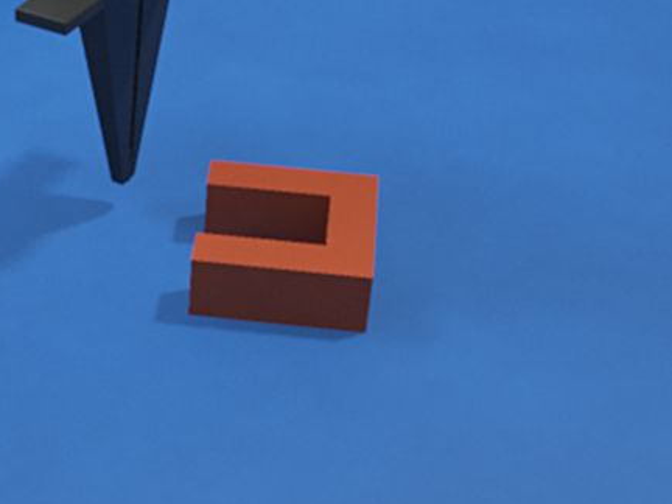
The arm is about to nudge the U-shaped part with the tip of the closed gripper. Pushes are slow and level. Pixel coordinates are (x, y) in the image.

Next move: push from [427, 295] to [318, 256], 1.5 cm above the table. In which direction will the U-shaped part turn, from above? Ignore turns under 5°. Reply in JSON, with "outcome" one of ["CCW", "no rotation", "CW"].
{"outcome": "CW"}
